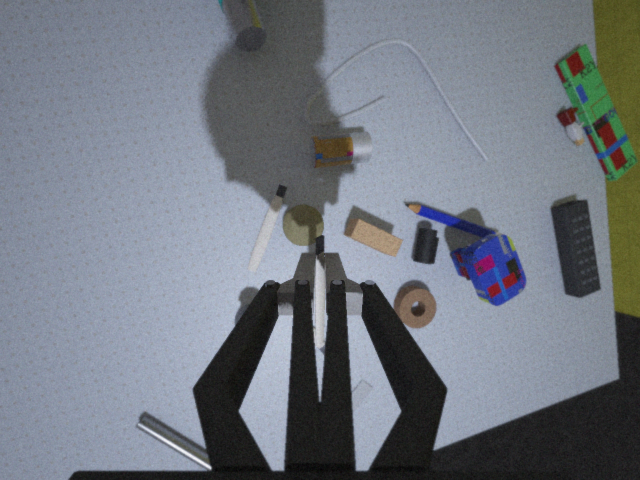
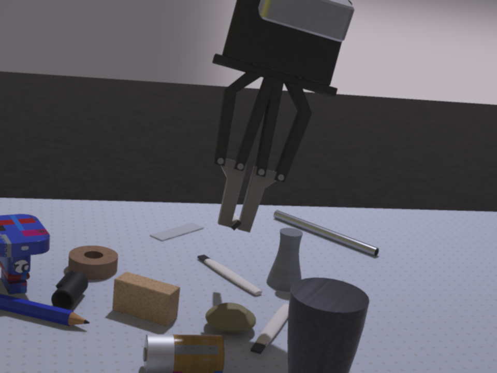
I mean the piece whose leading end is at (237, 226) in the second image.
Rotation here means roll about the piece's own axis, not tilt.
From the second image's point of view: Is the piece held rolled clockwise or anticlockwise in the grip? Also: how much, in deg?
31° clockwise
